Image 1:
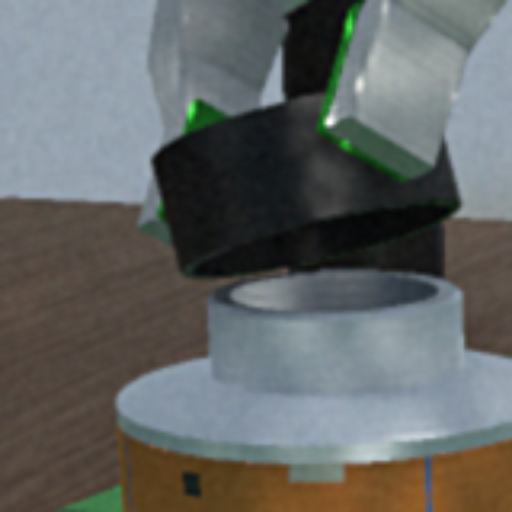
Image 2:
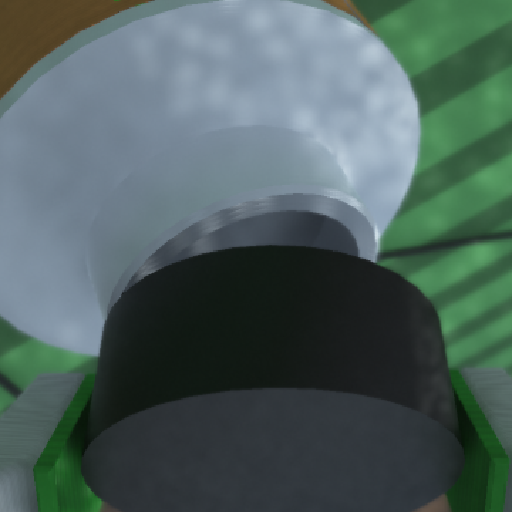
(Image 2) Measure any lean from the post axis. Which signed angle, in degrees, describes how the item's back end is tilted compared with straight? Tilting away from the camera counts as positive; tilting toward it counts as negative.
-4.9°
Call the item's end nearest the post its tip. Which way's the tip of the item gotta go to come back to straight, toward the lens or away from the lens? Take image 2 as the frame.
Toward
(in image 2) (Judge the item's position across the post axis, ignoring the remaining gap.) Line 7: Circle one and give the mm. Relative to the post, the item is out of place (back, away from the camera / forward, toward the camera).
Back, away from the camera, 2.2 mm
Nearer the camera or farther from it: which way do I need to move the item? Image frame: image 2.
Nearer the camera.
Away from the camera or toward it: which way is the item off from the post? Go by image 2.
away
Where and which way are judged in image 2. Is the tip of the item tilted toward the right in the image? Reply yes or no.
yes
